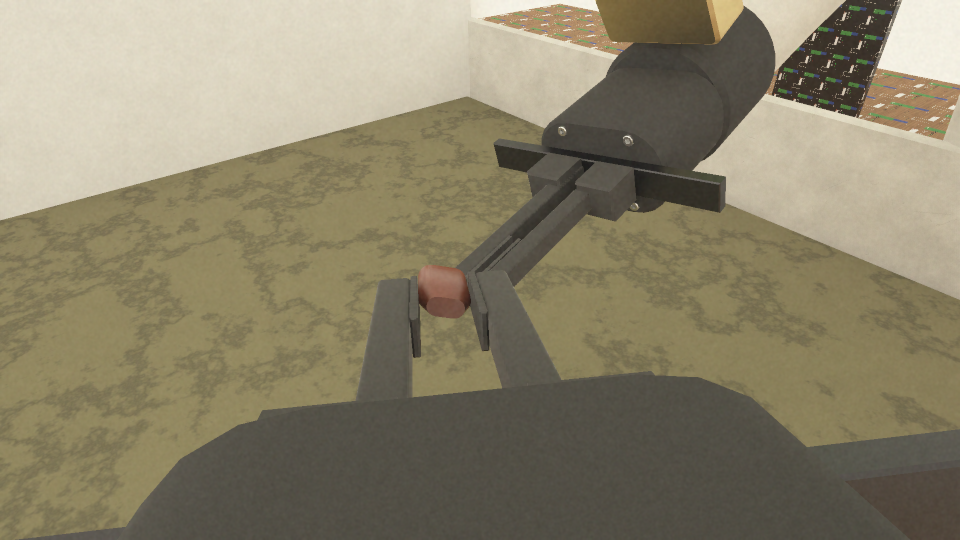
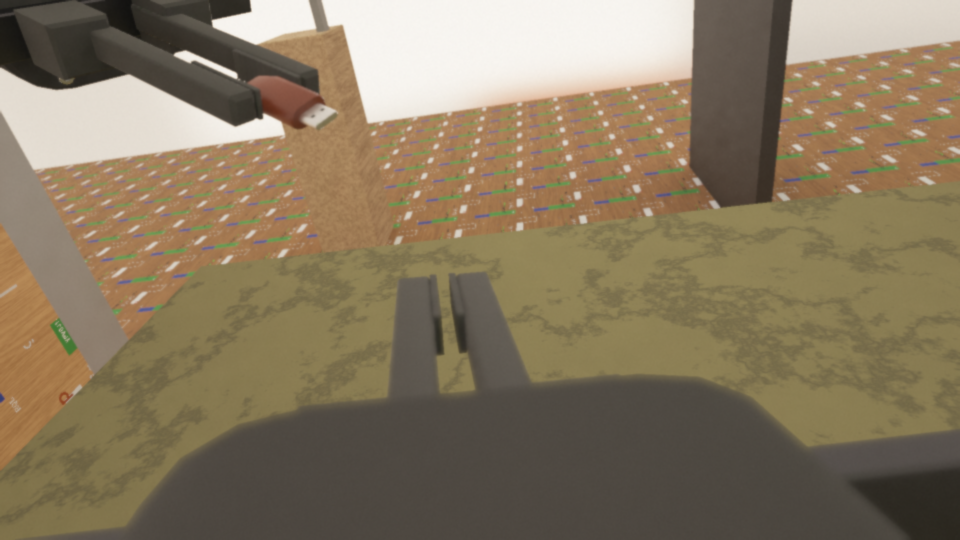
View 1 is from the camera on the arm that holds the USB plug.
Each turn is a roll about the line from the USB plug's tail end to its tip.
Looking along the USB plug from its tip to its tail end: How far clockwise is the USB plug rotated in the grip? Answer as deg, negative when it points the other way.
-14

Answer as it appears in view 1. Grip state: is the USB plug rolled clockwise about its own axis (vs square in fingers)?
yes

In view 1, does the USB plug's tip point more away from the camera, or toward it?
away
